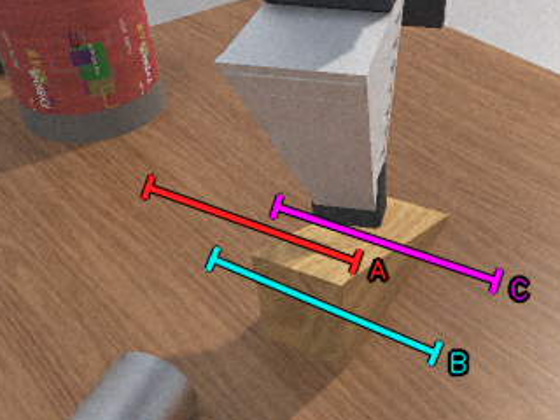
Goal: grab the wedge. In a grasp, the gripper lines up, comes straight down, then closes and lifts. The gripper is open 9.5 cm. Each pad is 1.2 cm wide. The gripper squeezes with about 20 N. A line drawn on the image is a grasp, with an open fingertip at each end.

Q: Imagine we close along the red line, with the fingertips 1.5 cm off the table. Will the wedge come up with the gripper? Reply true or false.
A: false
